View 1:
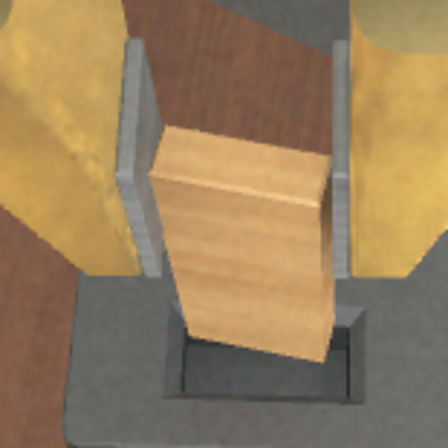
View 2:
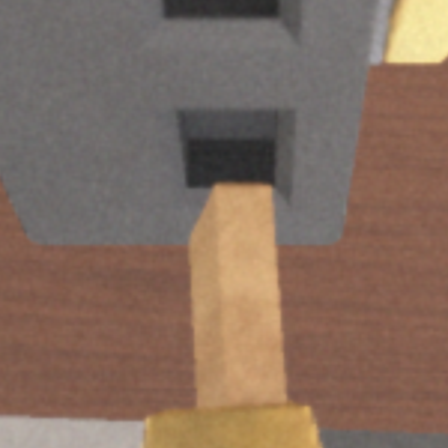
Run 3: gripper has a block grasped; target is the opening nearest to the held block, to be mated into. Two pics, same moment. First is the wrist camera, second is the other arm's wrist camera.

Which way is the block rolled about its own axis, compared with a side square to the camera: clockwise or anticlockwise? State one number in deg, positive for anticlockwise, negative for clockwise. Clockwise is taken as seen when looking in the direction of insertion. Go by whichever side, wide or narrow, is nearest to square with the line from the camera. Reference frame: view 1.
-20.3

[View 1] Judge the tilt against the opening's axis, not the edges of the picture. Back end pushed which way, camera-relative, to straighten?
Away from the camera.

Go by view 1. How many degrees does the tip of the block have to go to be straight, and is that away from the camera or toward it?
3.6°, toward the camera

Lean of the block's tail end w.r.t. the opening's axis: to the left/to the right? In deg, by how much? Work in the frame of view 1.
3.5° left

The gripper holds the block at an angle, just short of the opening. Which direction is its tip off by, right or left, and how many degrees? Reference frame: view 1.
Right, 3.5 degrees

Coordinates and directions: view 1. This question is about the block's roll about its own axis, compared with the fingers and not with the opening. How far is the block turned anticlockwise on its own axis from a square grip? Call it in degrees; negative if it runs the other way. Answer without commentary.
-12.0

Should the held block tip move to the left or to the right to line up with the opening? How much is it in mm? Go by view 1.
0.6 mm right

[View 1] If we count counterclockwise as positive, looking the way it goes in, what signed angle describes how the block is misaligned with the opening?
-12.0°

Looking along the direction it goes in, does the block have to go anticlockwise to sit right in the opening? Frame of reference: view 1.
Yes
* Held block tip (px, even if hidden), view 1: (262, 329)
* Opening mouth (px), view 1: (266, 351)
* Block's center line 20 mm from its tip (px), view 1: (251, 248)
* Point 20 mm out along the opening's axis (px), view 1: (267, 267)
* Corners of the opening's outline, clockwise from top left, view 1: (183, 313), (350, 319), (350, 390), (179, 385)
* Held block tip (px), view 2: (227, 211)
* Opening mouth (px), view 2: (228, 163)
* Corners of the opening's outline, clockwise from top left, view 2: (174, 118), (277, 118), (275, 202), (185, 202)
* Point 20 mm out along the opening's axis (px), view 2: (226, 331)
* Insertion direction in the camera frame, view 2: [0.00, -0.93, 0.37]
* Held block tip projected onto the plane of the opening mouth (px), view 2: (228, 165)
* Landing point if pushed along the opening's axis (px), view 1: (262, 351)

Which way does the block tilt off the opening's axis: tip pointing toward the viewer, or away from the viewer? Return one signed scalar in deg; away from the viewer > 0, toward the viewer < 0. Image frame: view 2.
-3.3
